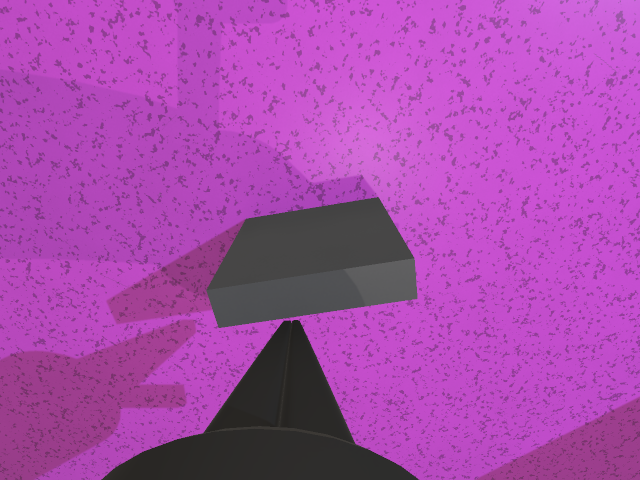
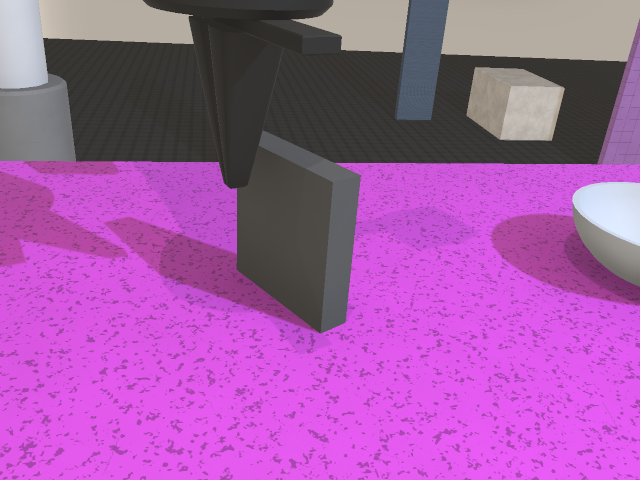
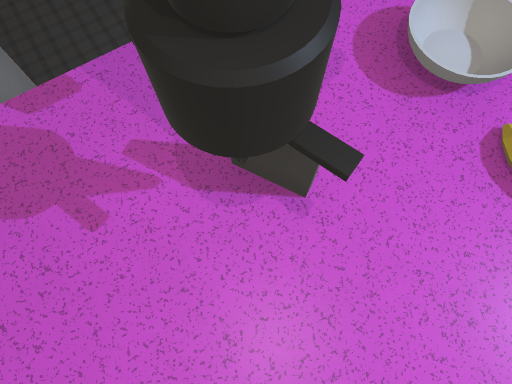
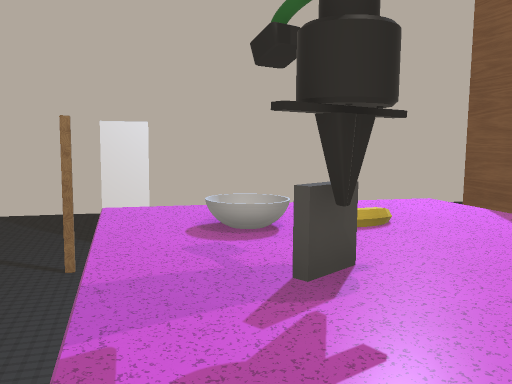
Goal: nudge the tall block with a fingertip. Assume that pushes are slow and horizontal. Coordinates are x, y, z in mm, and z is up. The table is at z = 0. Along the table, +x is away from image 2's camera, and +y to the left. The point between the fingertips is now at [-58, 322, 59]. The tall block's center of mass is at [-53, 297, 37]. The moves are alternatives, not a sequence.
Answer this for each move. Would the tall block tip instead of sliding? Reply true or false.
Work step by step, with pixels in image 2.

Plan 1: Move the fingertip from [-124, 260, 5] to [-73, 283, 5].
Center of mass: [291, 228]
Path: [374, 385] to [314, 310]
The push is 5 mm up, and the edge of the base is 36 mm past the center of mass.
Tipping takes table friction over about 7.2, and most tables have less.
Answer: false

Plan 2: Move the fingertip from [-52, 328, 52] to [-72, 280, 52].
Center of mass: [291, 228]
Path: [224, 195] to [329, 220]
The push is 52 mm up, and the edge of the base is 9 mm past the center of mass.
Tipping takes table friction over about 0.2, and most tables have more.
Answer: true
